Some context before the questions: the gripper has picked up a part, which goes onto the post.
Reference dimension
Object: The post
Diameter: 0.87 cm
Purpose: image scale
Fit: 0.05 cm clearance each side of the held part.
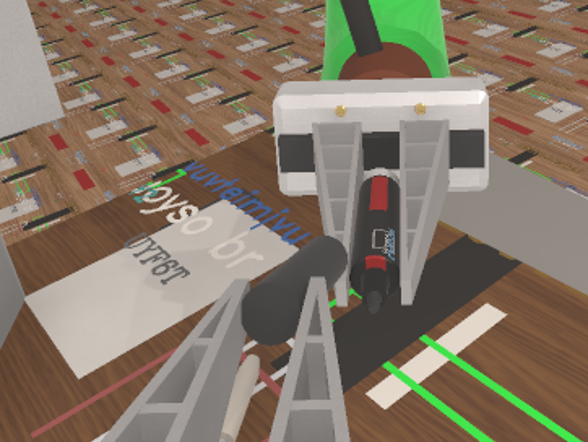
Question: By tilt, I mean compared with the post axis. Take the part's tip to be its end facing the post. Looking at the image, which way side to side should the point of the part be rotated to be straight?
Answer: Left

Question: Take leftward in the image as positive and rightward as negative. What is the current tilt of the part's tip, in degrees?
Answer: -8°

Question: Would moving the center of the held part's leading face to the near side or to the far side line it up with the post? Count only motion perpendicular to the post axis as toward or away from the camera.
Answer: far side

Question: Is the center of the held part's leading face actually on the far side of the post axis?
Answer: no

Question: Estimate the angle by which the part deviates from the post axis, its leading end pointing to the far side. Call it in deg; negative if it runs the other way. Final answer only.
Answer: +18

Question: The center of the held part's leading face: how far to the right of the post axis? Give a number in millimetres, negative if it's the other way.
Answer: -15.2

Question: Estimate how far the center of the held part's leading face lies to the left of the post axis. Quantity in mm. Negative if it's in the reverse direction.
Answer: +15.2
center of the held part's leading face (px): (325, 258)
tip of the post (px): (373, 309)
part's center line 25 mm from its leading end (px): (304, 279)
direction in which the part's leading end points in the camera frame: [0.11, 0.02, 0.99]
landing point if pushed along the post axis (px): (326, 252)
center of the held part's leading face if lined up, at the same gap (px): (373, 317)
